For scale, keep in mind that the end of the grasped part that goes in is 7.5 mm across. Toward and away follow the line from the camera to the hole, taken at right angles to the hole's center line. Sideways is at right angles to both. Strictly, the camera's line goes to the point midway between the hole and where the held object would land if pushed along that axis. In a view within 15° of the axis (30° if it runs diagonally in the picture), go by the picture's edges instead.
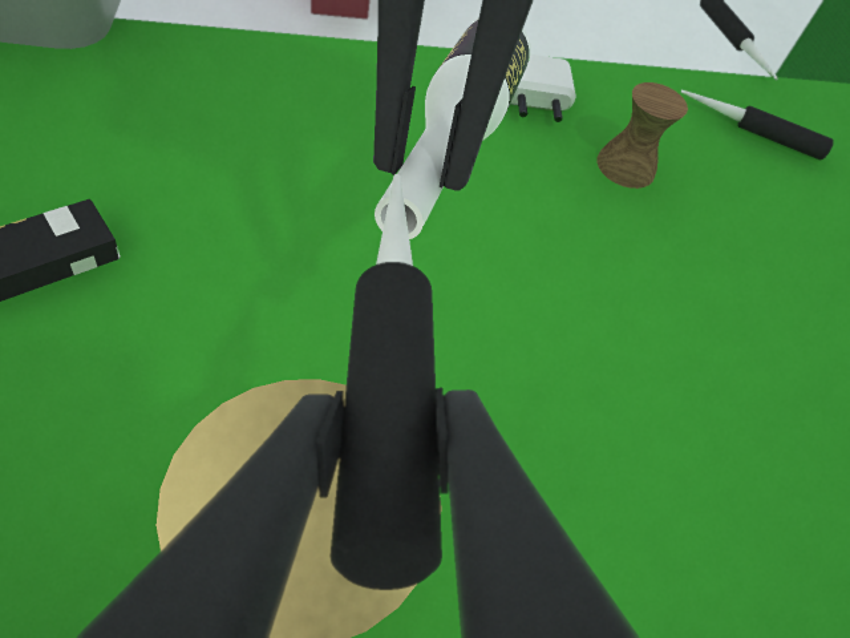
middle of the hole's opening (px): (398, 218)
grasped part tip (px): (397, 177)
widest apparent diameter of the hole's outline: 38 px
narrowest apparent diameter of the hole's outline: 30 px
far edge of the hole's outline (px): (390, 231)
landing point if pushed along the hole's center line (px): (397, 176)
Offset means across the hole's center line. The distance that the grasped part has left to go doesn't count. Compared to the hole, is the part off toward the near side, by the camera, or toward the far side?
Toward the near side, 9 mm.
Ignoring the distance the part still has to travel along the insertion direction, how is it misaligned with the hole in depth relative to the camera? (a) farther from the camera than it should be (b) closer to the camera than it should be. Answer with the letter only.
b
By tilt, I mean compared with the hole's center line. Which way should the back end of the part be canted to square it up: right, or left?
It should be canted left.
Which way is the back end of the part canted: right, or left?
It's canted right.
